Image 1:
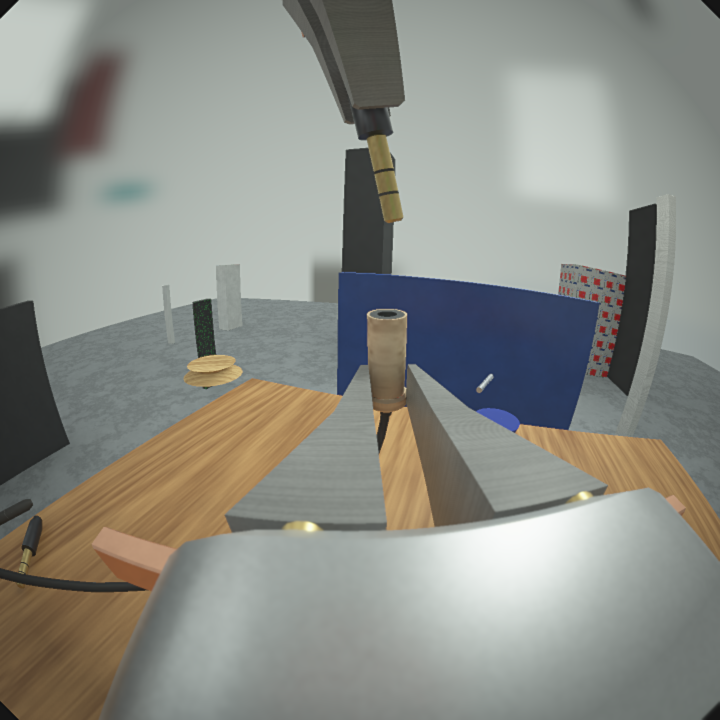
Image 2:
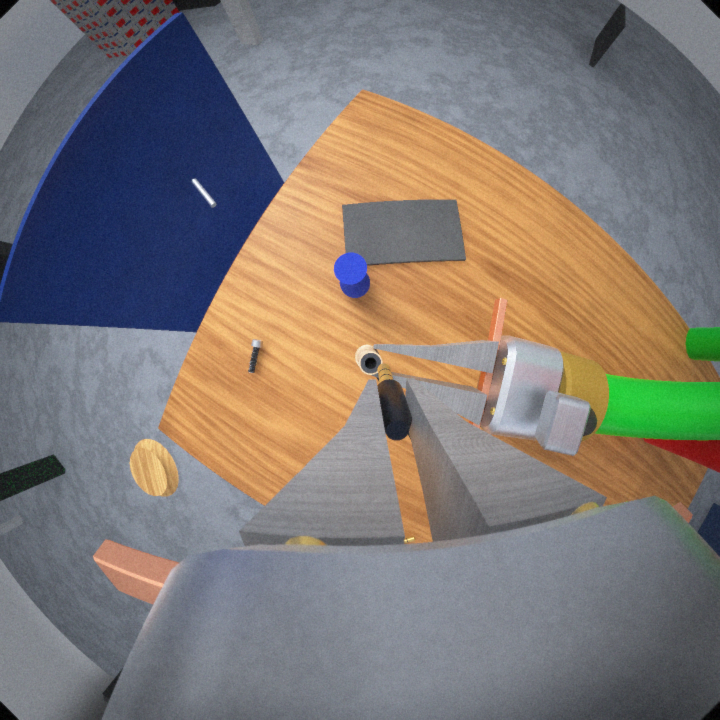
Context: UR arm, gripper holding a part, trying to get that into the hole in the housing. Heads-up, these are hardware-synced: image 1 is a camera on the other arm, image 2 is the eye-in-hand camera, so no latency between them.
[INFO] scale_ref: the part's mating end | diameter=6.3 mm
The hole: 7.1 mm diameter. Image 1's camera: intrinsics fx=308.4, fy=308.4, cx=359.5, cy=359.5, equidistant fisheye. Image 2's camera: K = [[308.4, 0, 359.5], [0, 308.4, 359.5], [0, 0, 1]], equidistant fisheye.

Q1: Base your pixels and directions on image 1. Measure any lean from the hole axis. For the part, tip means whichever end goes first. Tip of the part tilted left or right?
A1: Right
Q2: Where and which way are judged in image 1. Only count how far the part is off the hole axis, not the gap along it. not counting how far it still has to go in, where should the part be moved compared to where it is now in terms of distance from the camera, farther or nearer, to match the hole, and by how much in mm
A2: farther, 3.4 mm
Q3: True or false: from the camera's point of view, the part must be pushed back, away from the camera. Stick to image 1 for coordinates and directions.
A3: True
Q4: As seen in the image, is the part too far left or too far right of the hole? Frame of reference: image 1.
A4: Too far right
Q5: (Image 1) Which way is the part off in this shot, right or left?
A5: It's off to the right.
